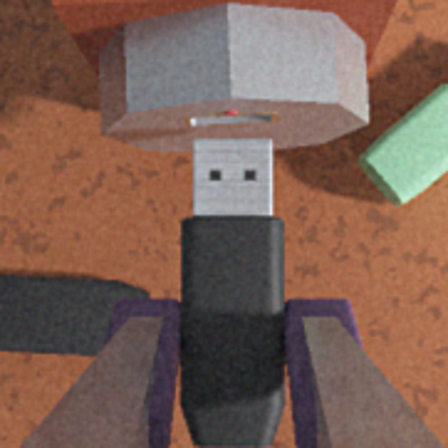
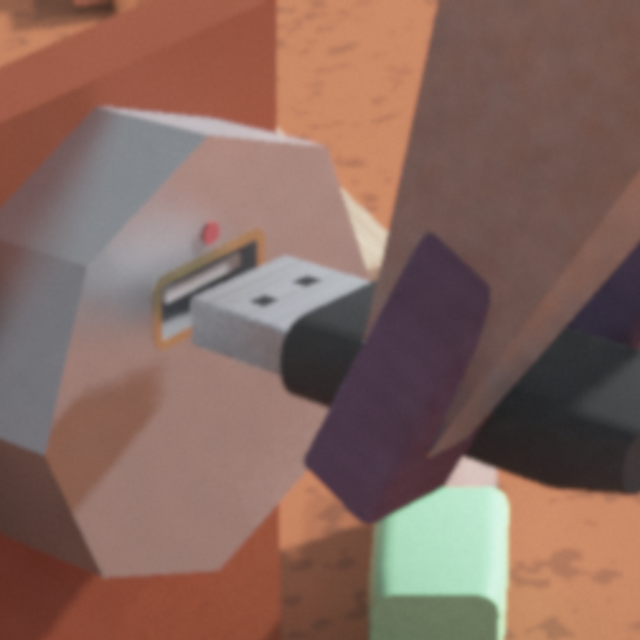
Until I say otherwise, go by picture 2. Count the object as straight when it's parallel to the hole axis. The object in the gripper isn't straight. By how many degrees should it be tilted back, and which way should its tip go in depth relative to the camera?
2°, tip toward the camera
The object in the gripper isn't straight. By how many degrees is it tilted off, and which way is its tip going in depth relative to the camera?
2°, tip away from the camera
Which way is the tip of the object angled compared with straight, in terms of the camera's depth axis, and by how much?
Away from the camera, 2°
